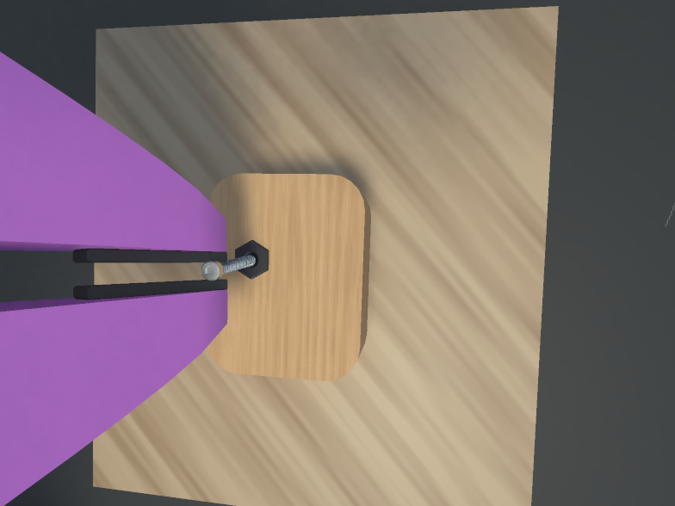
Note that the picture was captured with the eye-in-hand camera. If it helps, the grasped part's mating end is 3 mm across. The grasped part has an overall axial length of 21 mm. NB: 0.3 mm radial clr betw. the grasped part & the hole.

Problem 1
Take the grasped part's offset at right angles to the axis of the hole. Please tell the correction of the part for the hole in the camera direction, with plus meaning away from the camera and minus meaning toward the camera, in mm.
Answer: +1 mm

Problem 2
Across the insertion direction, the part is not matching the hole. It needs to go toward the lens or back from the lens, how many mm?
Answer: Back from the lens, 1 mm.

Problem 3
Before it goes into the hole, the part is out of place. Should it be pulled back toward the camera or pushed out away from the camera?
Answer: Pushed out

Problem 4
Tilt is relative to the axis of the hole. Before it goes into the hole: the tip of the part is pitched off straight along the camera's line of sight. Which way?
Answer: Toward the lens

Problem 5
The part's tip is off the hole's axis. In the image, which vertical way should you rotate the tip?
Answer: Down
